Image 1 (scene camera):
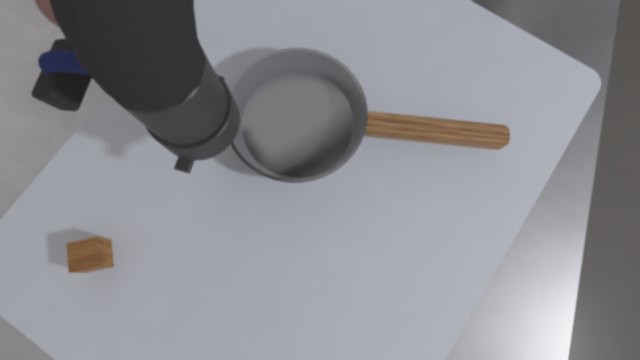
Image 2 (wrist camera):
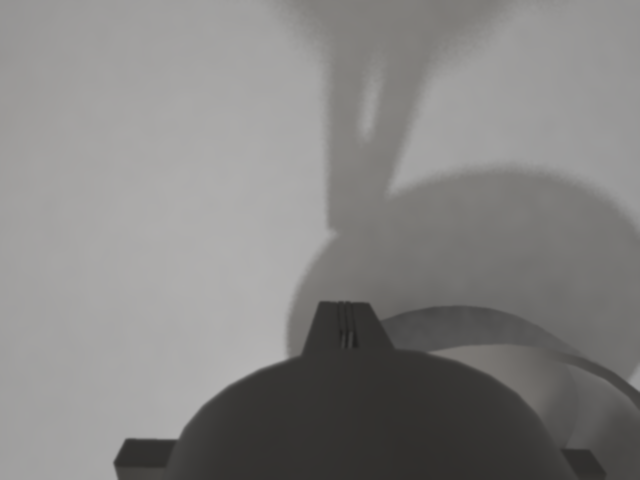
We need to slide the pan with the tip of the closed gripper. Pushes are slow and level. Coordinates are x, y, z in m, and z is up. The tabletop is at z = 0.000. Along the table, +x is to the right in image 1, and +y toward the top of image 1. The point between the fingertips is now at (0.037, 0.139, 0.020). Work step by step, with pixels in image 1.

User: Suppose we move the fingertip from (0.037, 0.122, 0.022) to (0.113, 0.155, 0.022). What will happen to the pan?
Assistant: Center of mass: (309, 121)
Path: (214, 157) to (292, 125)
The line of the push goes through the center of mass.
That leaves almost no lever to turn it.
Answer: It slides along with almost no turn.
